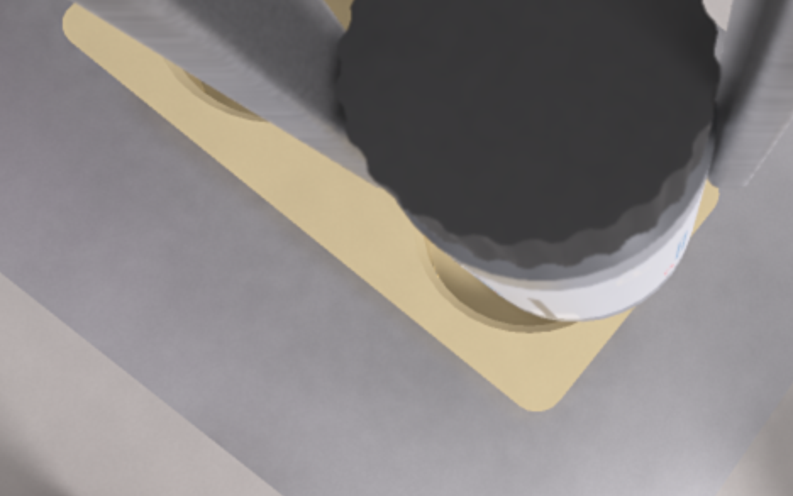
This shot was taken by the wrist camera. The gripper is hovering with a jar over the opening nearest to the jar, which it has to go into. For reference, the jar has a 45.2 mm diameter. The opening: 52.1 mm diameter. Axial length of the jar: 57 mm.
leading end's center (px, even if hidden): [579, 210]
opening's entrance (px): [530, 221]
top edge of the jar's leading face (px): [581, 114]
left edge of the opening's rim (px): [422, 216]
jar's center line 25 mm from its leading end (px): [563, 164]
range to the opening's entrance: 16.5 cm
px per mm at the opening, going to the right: 4.0
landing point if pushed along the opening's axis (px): [564, 249]
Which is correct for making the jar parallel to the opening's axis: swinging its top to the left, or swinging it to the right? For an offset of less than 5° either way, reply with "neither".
right
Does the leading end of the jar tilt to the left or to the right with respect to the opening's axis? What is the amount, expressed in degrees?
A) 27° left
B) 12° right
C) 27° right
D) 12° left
B
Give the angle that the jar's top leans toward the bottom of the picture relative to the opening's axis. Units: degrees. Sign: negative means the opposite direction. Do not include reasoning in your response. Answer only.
-1
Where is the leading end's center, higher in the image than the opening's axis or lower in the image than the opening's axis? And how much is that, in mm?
lower, 7 mm
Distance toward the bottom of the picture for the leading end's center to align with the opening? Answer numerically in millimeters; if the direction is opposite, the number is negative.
-7
